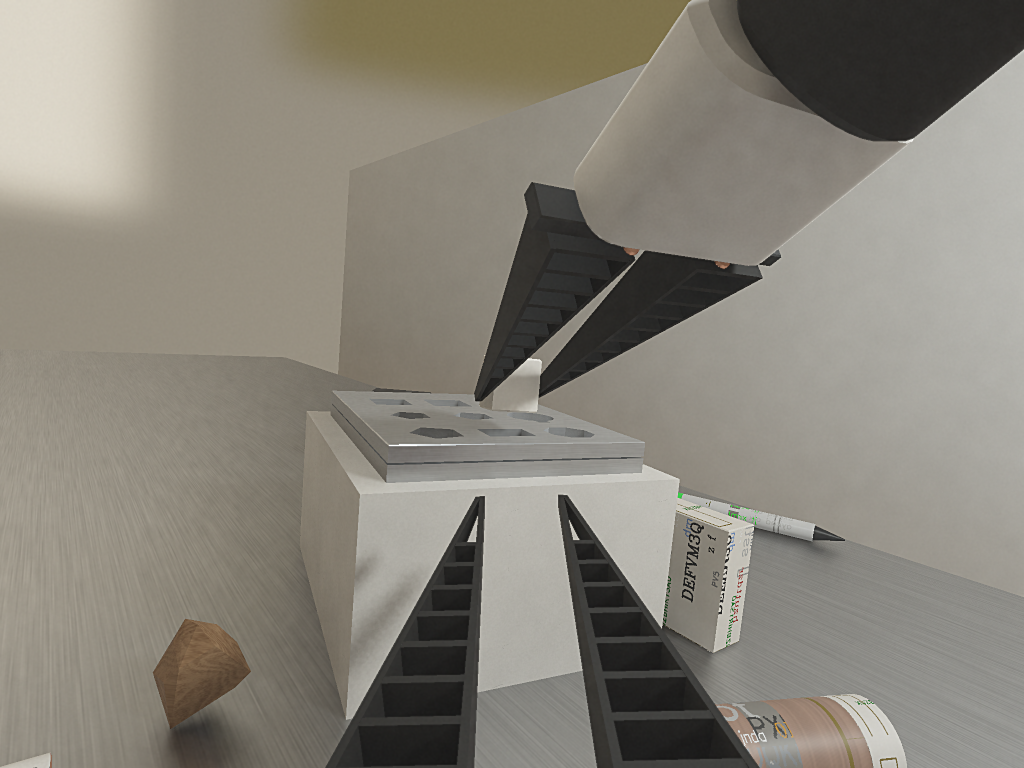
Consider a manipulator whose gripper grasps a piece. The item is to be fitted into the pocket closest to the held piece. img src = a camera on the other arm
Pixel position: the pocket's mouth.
[506, 432]
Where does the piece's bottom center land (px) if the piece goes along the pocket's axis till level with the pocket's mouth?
[505, 432]
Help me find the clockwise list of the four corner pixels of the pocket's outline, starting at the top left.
[476, 429], [521, 429], [536, 436], [489, 436]
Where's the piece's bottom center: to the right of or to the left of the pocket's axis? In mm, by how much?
left, 0.4 mm
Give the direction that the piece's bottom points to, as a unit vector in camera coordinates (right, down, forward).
[-0.09, 0.99, 0.04]
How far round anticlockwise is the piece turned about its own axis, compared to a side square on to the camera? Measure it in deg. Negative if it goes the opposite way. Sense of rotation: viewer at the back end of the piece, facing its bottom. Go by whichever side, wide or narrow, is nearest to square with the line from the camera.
26
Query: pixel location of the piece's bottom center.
[507, 410]
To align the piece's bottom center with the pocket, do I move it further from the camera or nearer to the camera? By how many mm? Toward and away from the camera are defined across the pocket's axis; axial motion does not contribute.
Can't tell exactly from this view: probably between 5.0 mm nearer and 6.0 mm further. I'd look again from closer, or from another side.
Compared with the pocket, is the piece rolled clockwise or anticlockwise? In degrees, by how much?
0 degrees
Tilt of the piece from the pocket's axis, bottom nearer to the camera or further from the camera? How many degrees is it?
nearer, 4 degrees
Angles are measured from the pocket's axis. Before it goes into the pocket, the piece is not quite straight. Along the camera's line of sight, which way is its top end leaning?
Away from the camera
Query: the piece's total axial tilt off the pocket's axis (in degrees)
4 degrees
